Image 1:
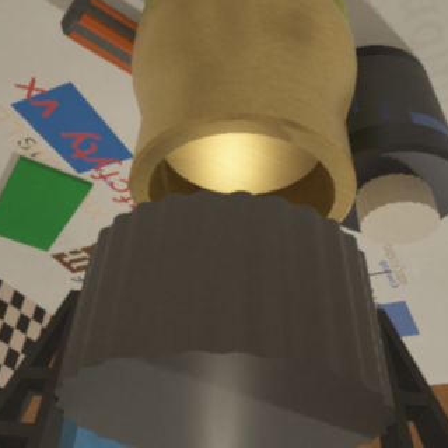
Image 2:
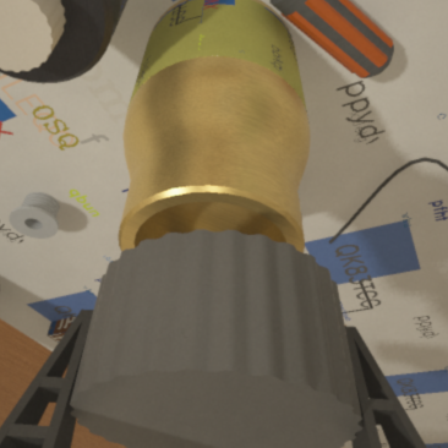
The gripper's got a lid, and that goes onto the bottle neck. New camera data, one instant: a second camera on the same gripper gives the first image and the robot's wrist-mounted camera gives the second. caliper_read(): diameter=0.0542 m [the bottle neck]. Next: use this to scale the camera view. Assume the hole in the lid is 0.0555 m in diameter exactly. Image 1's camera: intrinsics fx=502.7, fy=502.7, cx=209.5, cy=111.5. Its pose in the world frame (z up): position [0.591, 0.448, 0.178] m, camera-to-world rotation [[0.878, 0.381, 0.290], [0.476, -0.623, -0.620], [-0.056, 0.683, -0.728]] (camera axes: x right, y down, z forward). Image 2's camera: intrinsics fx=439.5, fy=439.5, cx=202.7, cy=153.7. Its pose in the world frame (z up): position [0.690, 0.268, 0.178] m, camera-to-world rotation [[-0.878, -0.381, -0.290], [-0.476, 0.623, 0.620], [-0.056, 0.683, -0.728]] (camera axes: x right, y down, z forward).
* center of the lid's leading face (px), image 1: (226, 274)
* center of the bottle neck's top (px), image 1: (240, 198)
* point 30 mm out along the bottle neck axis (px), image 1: (238, 322)
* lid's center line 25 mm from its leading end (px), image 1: (222, 399)
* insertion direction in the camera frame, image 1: [0.06, -0.68, 0.73]
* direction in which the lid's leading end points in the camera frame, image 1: [0.06, -0.68, 0.73]
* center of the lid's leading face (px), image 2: (217, 300)
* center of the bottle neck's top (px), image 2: (210, 251)
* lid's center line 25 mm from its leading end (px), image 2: (214, 409)
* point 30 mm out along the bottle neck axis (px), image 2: (204, 357)
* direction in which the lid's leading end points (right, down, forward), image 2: [0.06, -0.68, 0.73]
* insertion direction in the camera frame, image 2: [0.06, -0.68, 0.73]
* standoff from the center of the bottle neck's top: 17.5 mm
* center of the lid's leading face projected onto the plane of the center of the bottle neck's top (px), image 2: (219, 243)
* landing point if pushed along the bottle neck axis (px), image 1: (229, 208)

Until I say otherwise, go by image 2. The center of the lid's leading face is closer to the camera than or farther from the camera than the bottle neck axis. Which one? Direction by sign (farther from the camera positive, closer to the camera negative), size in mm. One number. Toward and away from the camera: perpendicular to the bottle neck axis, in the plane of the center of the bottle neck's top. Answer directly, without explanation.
-4.2

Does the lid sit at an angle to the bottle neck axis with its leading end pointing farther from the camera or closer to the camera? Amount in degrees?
0 degrees

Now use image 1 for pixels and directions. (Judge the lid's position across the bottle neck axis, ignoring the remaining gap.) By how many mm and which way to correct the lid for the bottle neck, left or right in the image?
2.7 mm right
